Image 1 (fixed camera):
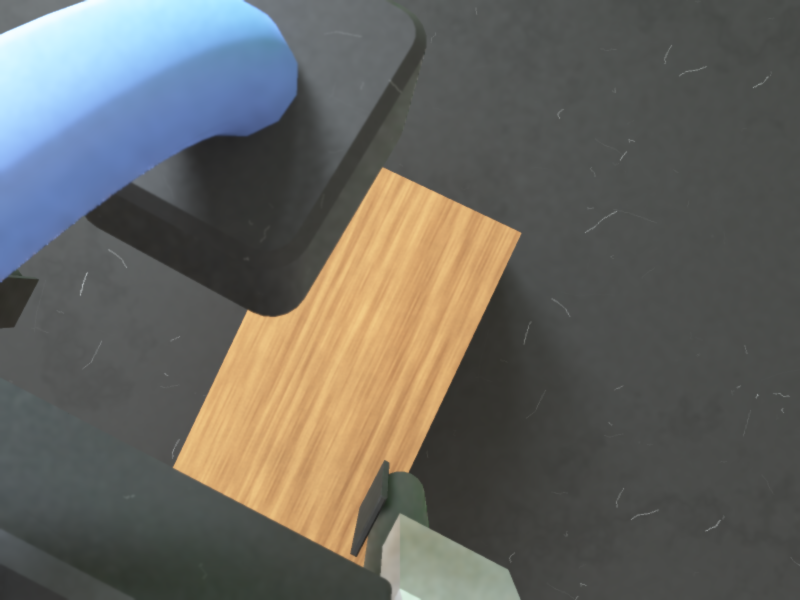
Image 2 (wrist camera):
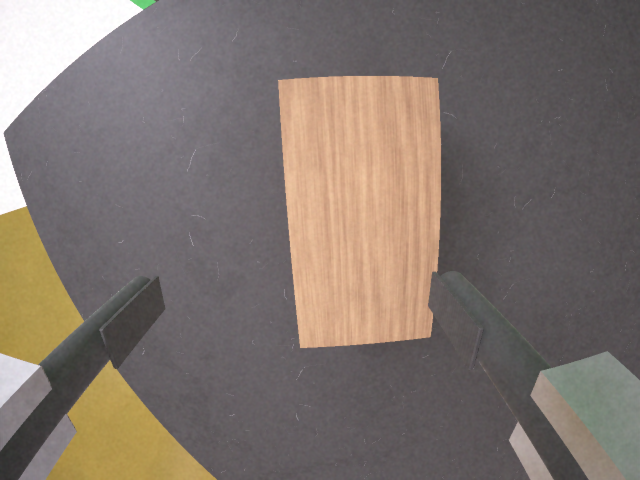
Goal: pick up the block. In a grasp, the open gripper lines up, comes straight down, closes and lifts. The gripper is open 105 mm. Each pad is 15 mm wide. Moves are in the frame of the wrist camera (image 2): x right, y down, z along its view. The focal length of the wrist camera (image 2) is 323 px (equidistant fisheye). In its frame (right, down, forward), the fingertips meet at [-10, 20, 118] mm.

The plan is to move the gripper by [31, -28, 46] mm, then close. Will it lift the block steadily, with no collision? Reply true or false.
true

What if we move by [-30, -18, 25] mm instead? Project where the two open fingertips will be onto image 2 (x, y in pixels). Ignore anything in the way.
[132, 246] and [347, 242]

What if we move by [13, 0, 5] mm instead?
[197, 292] and [455, 286]

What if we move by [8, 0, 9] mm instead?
[189, 290] and [440, 285]

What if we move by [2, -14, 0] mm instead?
[166, 257] and [436, 252]
